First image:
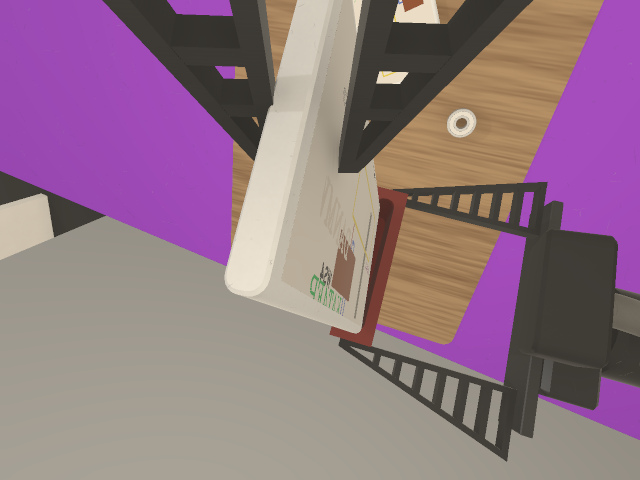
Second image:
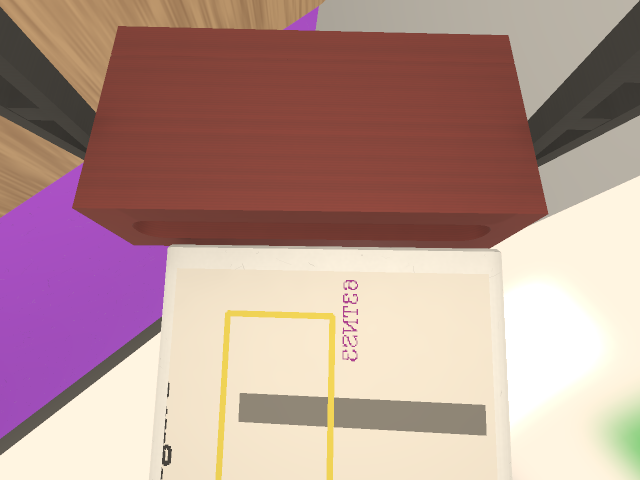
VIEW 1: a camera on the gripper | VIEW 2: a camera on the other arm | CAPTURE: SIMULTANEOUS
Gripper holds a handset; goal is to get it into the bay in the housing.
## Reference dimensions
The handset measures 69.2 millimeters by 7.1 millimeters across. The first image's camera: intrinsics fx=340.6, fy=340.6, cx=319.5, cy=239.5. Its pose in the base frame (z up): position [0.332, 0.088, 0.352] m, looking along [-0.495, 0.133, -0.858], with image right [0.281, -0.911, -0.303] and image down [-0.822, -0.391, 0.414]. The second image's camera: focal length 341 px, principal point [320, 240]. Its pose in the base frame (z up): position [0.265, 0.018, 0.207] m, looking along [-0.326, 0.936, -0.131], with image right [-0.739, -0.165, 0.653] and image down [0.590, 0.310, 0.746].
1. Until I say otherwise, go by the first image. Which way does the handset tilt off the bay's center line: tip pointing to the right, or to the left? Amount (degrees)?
Right, 10°
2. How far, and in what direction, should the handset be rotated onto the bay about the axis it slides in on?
6 degrees clockwise
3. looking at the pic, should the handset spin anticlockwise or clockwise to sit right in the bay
clockwise
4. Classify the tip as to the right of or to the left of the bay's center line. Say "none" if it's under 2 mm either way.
Left
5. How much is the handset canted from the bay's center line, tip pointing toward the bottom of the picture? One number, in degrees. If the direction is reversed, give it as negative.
4
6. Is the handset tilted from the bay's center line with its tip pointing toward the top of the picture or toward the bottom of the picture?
Down
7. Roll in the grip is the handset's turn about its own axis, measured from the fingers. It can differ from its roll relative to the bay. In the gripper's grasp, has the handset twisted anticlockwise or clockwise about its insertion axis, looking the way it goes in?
Clockwise
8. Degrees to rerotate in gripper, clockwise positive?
-11°
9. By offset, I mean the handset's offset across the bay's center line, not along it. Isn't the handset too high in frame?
No
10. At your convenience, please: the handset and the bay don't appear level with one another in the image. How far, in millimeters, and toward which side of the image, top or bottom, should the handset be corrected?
Toward the top, 2 mm
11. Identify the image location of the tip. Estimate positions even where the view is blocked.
[364, 264]
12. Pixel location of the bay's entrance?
[370, 261]
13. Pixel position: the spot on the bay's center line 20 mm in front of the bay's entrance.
[375, 253]
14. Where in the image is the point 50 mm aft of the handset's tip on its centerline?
[352, 234]
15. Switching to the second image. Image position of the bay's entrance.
[313, 231]
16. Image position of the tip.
[328, 248]
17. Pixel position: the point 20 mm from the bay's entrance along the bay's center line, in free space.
[312, 332]
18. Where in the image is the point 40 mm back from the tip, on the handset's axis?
[324, 451]
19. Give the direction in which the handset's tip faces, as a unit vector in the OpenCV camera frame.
[0.02, -0.99, 0.13]
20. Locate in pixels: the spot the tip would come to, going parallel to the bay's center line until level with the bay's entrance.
[328, 236]
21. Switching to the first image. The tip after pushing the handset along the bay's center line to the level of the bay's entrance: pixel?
[363, 265]
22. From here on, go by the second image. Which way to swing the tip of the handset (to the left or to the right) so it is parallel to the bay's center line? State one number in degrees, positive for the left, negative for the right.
1
